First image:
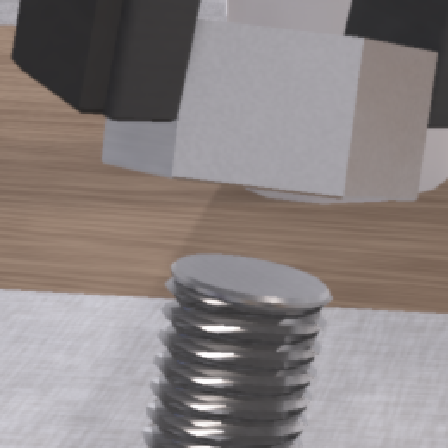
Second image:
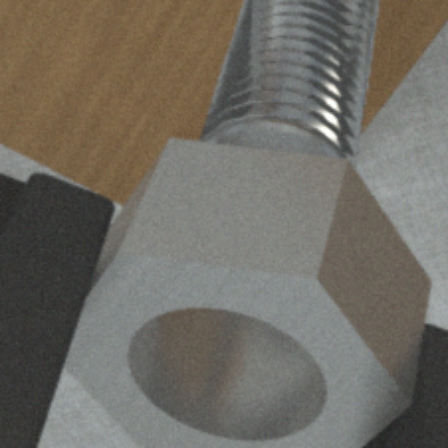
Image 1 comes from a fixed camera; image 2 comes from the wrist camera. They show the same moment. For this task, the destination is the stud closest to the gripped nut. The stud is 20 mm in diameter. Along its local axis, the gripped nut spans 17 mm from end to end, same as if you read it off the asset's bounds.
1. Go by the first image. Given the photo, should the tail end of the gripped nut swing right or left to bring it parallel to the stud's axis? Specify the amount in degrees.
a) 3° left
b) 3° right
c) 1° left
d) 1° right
b

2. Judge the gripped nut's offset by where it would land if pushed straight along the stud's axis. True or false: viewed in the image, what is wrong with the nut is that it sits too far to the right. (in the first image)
False

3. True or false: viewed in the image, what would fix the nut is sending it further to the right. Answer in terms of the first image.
True

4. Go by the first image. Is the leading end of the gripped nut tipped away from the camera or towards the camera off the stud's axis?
Towards

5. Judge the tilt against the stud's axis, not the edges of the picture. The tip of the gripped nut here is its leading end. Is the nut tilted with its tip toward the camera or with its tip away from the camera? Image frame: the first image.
It's tilted 8° with its tip toward the camera.
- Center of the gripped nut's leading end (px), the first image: [258, 182]
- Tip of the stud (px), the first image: [251, 275]
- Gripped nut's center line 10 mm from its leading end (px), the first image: [269, 95]
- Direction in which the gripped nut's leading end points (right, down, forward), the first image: [-0.12, 0.98, 0.19]
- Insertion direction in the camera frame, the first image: [-0.16, 0.94, 0.32]
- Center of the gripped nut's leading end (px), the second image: [264, 257]
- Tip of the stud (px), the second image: [269, 192]
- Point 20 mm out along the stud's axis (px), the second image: [243, 305]
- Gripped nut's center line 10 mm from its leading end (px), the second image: [243, 325]
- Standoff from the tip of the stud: 11.3 mm
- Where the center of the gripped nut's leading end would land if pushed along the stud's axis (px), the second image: [277, 197]
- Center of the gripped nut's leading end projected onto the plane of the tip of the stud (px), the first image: [242, 275]

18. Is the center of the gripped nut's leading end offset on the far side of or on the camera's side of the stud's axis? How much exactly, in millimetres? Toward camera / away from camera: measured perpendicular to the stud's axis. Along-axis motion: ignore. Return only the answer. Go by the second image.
0.4 mm to the far side
